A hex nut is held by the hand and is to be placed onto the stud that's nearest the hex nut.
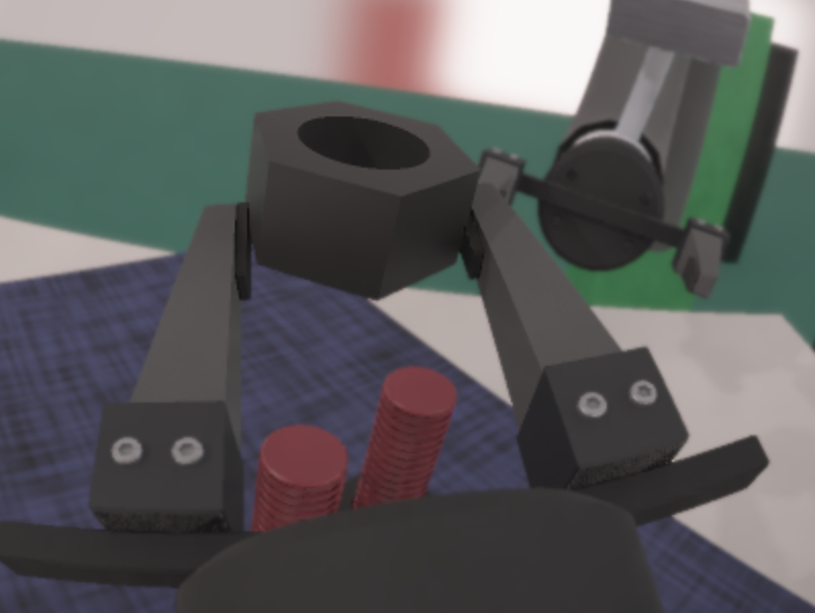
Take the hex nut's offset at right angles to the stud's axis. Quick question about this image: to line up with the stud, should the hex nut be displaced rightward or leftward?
It should be displaced leftward.

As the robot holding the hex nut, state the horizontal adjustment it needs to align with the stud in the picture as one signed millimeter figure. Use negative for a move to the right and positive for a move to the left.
+1.4 mm

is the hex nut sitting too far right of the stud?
yes

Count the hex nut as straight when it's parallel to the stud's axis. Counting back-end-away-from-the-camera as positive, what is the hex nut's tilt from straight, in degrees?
-3 degrees

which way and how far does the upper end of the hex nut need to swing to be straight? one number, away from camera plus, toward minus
+3°

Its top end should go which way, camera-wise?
Away from the camera.

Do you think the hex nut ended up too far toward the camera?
Yes
